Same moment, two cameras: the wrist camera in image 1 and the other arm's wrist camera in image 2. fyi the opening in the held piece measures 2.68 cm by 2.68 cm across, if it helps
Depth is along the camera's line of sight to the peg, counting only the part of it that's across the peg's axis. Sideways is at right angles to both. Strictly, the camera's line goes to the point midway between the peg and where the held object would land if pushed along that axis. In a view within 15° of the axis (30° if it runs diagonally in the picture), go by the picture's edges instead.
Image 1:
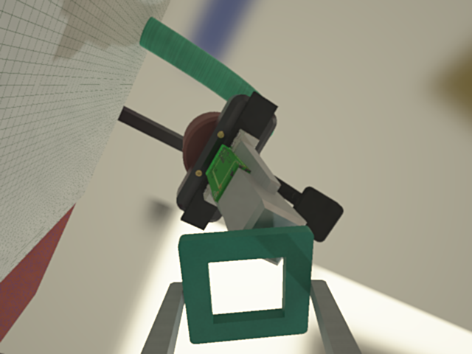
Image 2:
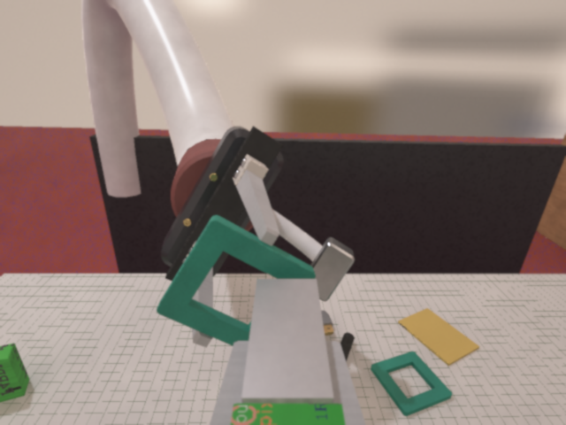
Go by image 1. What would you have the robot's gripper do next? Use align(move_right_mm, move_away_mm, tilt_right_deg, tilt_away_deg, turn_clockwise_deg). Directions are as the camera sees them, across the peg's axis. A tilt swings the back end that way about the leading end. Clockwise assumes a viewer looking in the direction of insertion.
align(15.6, -11.3, 6, 0, 34)

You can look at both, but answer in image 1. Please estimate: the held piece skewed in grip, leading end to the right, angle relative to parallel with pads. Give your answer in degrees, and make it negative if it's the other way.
-5
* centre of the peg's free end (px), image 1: (271, 236)
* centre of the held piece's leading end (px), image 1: (246, 282)
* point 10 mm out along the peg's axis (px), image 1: (280, 250)
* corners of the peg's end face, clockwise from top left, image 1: (265, 207), (302, 226), (277, 263), (240, 246)
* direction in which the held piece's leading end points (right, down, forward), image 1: [-0.08, -0.34, 0.94]
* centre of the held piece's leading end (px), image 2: (236, 293)
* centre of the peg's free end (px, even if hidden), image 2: (286, 299)
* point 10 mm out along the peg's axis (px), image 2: (286, 283)
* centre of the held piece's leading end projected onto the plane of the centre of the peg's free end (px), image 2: (235, 299)
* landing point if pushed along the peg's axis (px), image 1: (244, 277)

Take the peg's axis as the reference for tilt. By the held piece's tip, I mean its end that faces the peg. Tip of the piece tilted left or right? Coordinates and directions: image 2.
Right

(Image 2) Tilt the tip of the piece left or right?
Left
